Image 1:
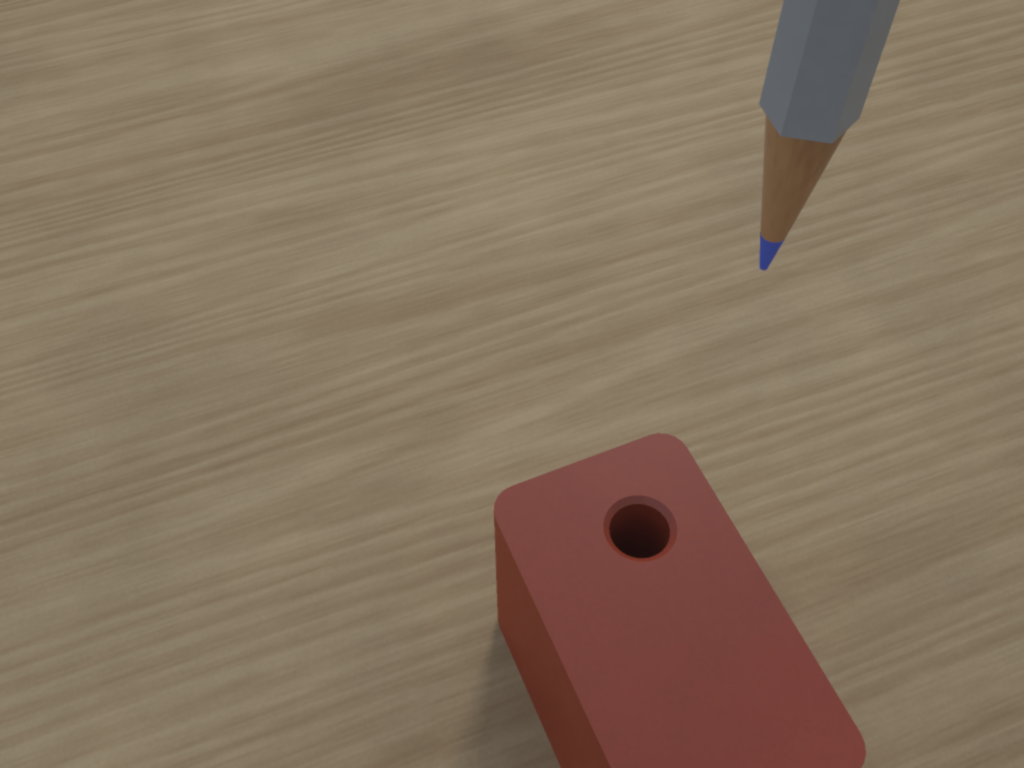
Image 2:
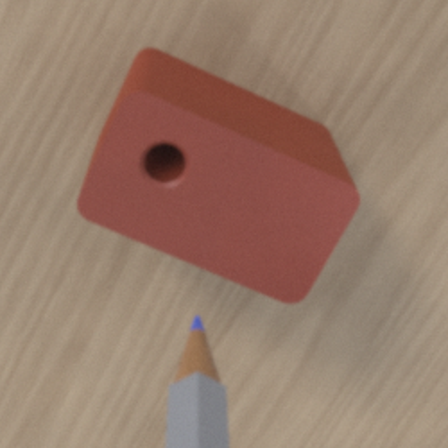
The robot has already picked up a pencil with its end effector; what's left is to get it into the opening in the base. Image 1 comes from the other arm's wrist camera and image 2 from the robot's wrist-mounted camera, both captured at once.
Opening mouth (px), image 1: [640, 527]
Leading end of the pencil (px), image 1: [763, 267]
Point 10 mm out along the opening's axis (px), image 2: [163, 180]
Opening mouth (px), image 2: [164, 164]
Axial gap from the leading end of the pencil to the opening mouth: 71.4 mm
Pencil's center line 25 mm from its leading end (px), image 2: [197, 415]
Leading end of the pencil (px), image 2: [197, 317]
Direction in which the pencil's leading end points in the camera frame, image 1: [0.00, 0.57, 0.82]
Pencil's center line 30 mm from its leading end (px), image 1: [831, 33]
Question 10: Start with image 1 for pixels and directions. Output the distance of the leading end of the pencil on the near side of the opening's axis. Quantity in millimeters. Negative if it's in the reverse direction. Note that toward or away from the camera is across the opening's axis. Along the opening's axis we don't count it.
3.1
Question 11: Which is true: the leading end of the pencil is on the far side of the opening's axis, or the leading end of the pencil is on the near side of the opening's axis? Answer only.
Near side
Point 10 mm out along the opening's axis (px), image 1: [646, 498]
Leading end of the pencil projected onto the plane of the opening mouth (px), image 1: [679, 555]
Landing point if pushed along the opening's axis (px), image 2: [197, 163]
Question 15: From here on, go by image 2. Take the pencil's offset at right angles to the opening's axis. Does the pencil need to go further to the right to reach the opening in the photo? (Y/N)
N
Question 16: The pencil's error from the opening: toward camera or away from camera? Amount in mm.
Toward camera, 0.8 mm.
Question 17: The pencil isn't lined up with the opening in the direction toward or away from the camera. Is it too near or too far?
Too near
